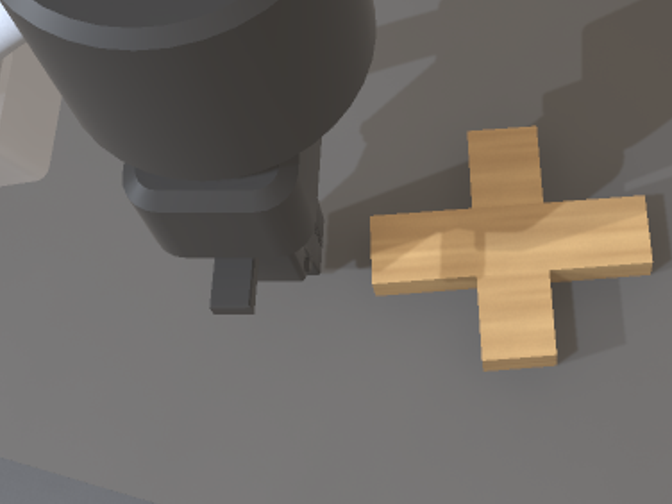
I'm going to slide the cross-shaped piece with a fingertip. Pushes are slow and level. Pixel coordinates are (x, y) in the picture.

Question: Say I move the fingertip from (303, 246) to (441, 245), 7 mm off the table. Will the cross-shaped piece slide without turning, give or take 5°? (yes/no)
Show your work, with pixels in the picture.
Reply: In the picture, it goes mostly right.
The center of mass is at (510, 245).
The push's line passes through the center of mass.
Pushing right, through the center of mass, slides it with almost no turn.
Answer: yes
